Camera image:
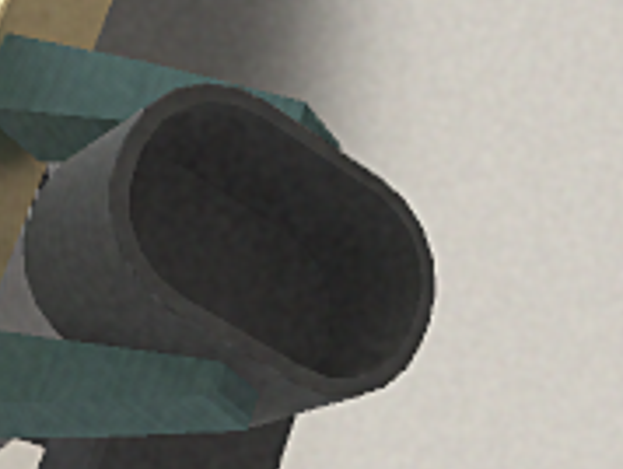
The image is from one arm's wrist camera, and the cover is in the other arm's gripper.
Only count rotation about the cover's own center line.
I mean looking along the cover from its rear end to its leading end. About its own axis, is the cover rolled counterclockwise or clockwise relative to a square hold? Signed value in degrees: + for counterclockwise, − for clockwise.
5
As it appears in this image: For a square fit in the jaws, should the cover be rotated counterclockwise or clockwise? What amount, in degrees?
counterclockwise, 5 degrees
